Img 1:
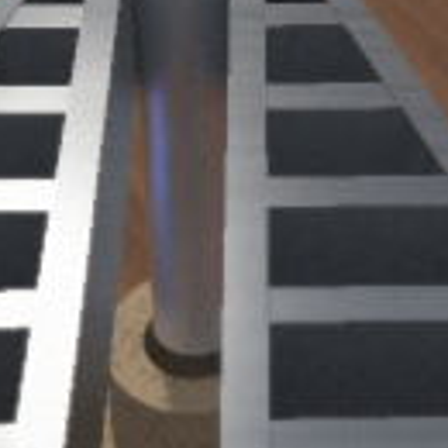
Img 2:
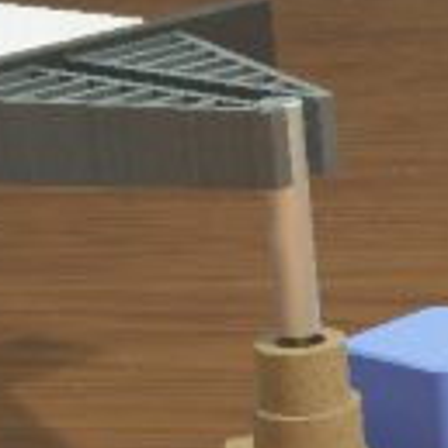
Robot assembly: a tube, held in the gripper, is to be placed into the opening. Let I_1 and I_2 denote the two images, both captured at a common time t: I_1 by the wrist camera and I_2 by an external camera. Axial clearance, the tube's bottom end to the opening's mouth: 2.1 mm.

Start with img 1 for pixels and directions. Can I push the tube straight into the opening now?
Yes. It's lined up and straight, so slide it straight in.
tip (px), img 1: [196, 321]
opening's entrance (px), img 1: [196, 337]
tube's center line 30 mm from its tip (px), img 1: [186, 96]
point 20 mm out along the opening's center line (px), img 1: [190, 195]
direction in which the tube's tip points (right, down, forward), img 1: [-0.01, 0.84, 0.55]
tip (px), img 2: [299, 330]
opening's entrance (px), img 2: [299, 340]
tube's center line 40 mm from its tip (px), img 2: [282, 140]
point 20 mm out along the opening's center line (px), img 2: [291, 246]
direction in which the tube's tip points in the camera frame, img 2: [0.07, 0.94, 0.33]
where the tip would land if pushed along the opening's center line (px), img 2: [300, 340]
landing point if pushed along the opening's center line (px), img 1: [196, 335]
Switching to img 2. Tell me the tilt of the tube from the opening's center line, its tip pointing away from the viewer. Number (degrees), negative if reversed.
0.1
